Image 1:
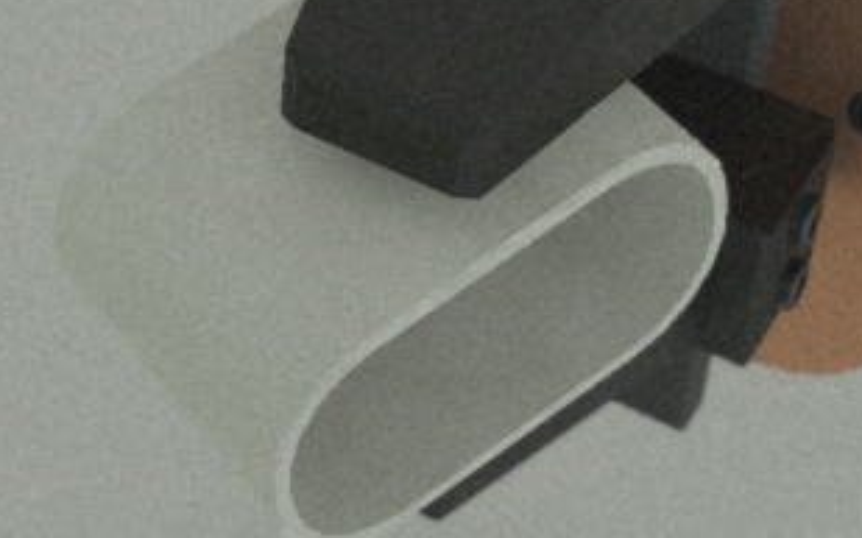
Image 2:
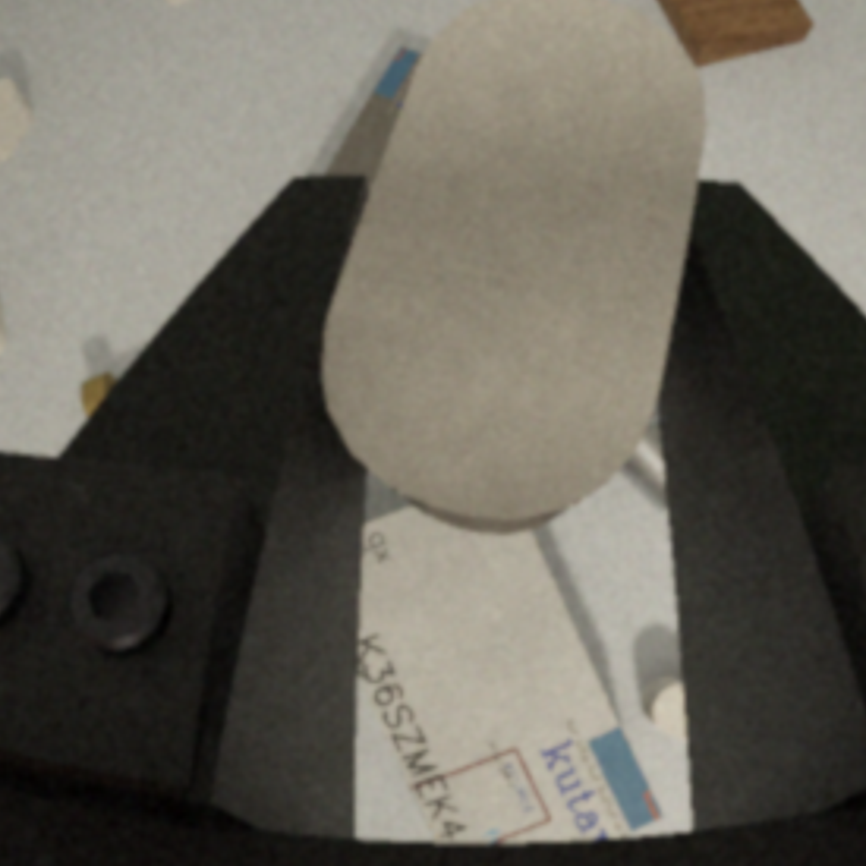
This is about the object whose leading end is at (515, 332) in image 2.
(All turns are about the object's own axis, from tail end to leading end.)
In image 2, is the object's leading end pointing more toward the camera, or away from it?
Away

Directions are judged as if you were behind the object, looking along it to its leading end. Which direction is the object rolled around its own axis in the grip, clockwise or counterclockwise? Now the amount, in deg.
14° clockwise

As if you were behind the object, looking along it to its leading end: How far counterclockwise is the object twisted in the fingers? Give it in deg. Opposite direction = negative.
-14

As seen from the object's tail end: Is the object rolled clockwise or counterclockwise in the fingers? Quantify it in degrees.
14° clockwise

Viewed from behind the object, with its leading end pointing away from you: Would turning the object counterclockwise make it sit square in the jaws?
Yes
